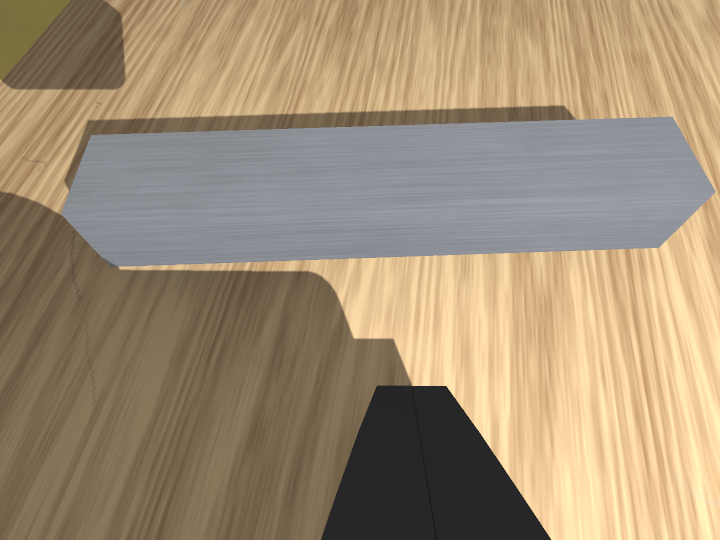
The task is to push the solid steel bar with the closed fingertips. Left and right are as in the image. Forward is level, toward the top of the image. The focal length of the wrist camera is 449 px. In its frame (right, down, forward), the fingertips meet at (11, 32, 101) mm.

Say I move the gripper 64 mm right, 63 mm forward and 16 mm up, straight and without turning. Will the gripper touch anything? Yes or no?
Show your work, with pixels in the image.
Path of the gripper's tip: (409, 410) to (642, 154)
Height above the table: 8 mm to 24 mm
After 64 mm, a finger hits the solid steel bar at (563, 198).
Answer: Yes
